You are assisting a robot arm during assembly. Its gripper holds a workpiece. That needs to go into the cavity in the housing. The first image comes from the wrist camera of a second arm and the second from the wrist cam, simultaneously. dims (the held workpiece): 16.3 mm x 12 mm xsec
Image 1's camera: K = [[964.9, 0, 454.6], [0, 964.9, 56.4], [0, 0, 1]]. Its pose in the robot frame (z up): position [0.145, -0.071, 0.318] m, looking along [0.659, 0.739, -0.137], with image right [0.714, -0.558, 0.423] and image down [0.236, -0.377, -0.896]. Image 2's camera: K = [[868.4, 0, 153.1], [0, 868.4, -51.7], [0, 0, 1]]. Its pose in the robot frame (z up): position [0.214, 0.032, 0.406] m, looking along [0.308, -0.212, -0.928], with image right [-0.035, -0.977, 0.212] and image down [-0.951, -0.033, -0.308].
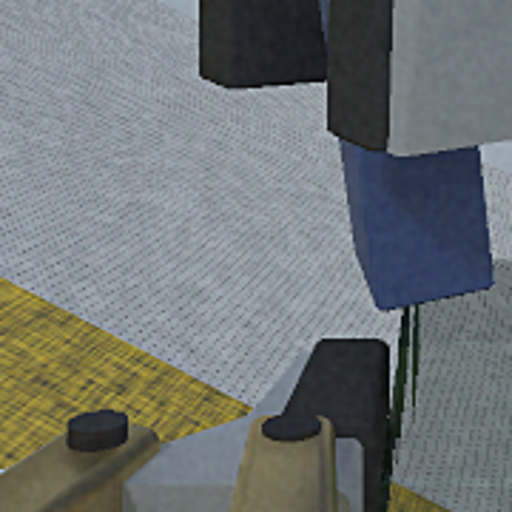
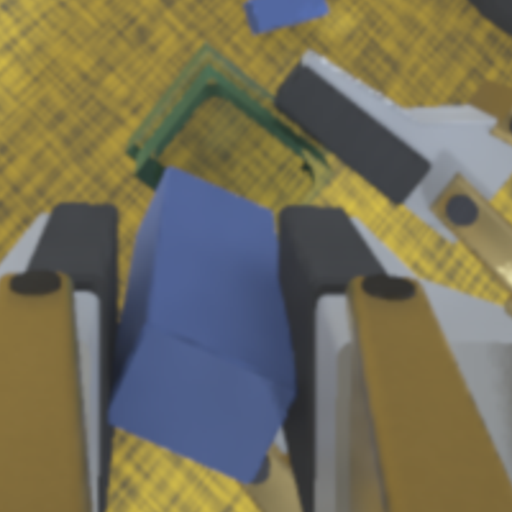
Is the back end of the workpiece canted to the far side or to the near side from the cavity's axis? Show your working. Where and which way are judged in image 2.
If it were straight, the workpiece would be seen about 19° from end-on
It's seen about 26° from end-on
Its back end leans 26 - 19 = 7° to the far side, so its tip points to the near side
=> Far side

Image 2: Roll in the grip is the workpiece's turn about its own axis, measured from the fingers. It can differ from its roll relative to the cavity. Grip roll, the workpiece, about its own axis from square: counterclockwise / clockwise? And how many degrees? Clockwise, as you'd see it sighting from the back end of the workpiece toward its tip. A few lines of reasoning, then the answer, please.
Across its tip, its midline runs from (154, 201) to (254, 245)
Square in the fingers, that would run from (149, 221) to (259, 225)
So it's rolled about 23° clockwise
=> 23 degrees clockwise

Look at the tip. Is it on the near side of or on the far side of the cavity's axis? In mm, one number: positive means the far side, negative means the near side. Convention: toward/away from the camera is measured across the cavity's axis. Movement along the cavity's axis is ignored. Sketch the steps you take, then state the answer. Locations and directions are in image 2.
Image 2: tip at (204, 223), cavity at (234, 175)
Image 1: tip at (420, 269), cavity at (490, 298)
Let g be the gap along the axis, d the offset away from image 2's camera, and s the offset to the right in image 2
s ≈ -5.2 mm
In image 2 it looks 5.7 mm out along the axis: 0.28 g + 0.96 d + 0.07 s = 5.7
In image 1 it looks 2.7 mm out along the axis: 0.92 g - 0.3 d - 0.26 s = 2.7
Solving: g = 3.2 mm, d = 5.4 mm
=> 5.4

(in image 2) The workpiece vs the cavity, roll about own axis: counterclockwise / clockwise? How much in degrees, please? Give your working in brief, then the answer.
Across its tip, its midline runs from (154, 201) to (254, 245)
Matched to the cavity, that would run from (161, 190) to (247, 256)
So it's rolled about 14° counterclockwise
=> 14 degrees counterclockwise
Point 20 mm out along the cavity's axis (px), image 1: (494, 115)
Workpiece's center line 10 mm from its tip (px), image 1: (409, 179)
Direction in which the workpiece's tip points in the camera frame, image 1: [0.11, 0.97, 0.21]
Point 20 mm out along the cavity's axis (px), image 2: (244, 221)
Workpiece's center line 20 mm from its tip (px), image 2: (202, 301)
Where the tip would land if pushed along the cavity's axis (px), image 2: (203, 216)
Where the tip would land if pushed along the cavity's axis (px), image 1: (420, 298)
